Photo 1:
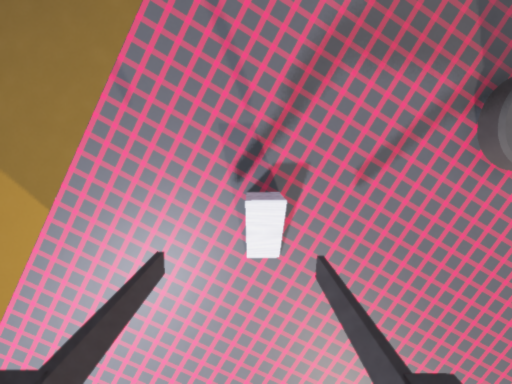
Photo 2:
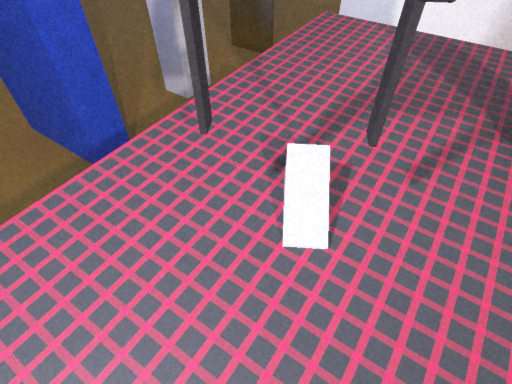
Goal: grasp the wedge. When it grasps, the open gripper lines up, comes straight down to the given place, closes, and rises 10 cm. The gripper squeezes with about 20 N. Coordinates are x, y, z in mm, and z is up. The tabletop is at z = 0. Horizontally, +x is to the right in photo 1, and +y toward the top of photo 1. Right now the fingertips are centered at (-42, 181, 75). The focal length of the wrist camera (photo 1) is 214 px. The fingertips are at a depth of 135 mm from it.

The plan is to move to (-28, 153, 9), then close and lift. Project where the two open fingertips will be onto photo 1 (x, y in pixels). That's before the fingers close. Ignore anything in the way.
(209, 256) and (308, 258)

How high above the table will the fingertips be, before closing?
9 mm

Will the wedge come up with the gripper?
No

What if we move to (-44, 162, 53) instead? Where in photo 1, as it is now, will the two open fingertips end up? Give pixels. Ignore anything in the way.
(176, 272) and (303, 275)

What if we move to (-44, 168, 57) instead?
(173, 267) and (304, 270)
